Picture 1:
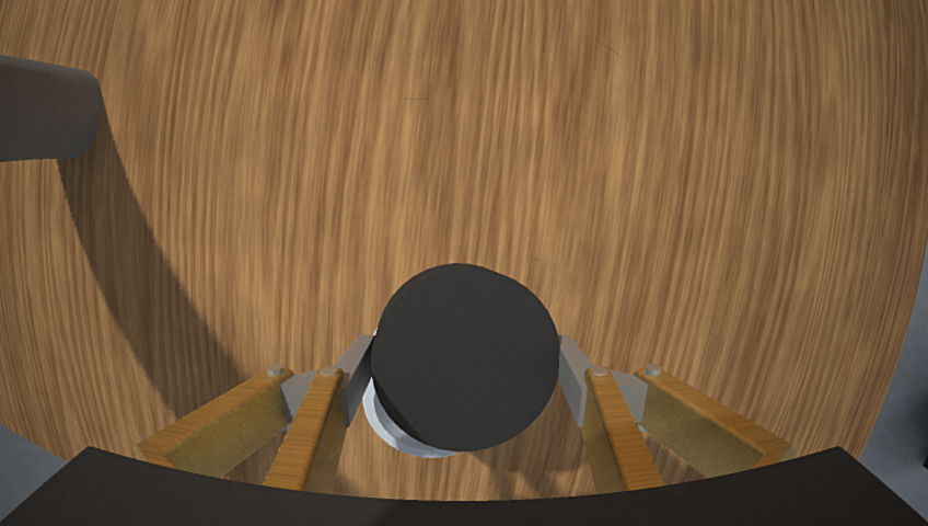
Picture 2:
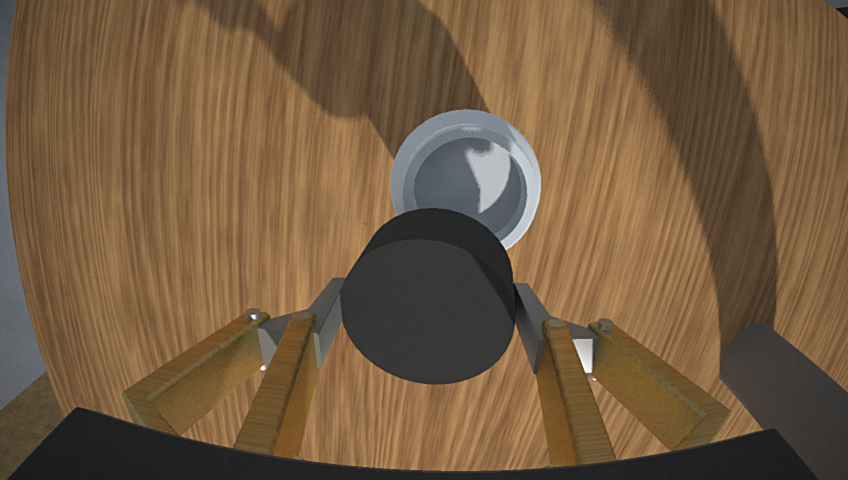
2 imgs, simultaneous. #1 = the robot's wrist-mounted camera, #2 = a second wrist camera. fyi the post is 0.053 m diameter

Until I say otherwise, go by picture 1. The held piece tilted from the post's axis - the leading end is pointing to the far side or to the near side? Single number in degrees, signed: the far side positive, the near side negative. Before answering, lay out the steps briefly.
Leading end at [457, 344]
20 mm back along its center line: [465, 359]
If it were straight, that would be at [457, 368]
The difference has a component of 8.8 px to the near side
At about 2.96 px/mm, that's 8.8 / 2.96 = 3.0 mm
Its rear end leans asin(3.0 / 20) = 9° that way, so its leading end points to the far side
Answer: 9

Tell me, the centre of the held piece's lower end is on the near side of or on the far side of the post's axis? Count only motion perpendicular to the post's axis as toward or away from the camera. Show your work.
Picture 1: leading end at [457, 344], post at [428, 405]
Picture 2: leading end at [436, 279], post at [470, 195]
Let g be the gap along the axis, d the offset away from picture 1's camera, and s the offset to the right in picture 1
s ≈ 8.6 mm
In picture 1 it looks -22.7 mm out along the axis: 0.5 g + 0.87 d - 0.04 s = -22.7
In picture 2 it looks 23.5 mm out along the axis: 0.21 g - 0.83 d - 0.52 s = 23.5
Solving: g = 9.7 mm, d = -31.3 mm
Answer: near side

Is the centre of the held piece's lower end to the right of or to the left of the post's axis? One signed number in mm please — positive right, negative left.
8.6
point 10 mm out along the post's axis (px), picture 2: [473, 200]
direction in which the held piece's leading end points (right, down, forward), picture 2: [0.16, -0.42, 0.89]
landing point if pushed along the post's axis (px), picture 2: [436, 270]
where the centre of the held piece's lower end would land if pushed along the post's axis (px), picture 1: [458, 334]
